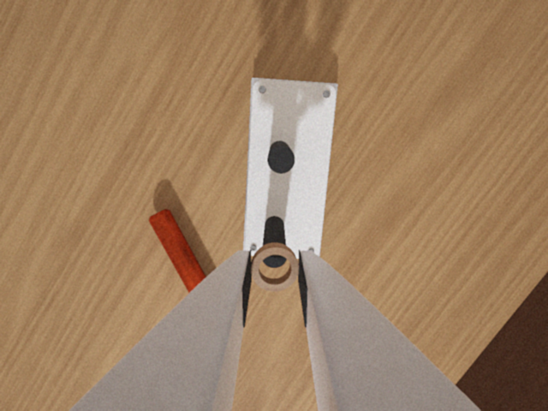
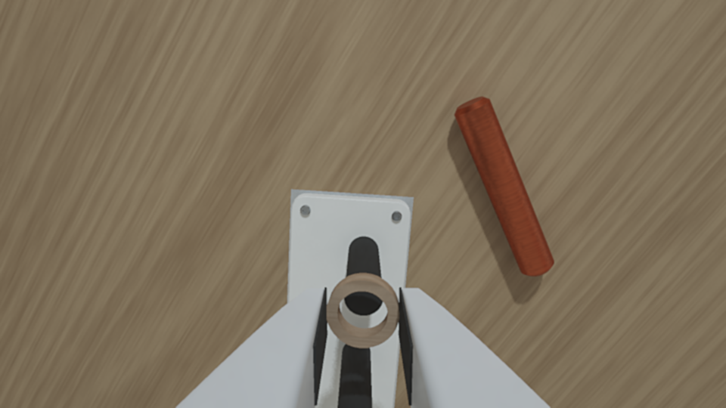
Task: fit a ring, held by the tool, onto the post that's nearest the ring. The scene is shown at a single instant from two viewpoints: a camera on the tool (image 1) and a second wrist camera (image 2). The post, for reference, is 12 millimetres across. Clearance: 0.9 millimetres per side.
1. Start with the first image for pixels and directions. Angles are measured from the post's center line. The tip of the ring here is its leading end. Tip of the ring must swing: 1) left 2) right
2
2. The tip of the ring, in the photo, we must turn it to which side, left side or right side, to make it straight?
right
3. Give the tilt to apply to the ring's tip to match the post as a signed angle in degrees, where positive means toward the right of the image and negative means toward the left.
+4.1°
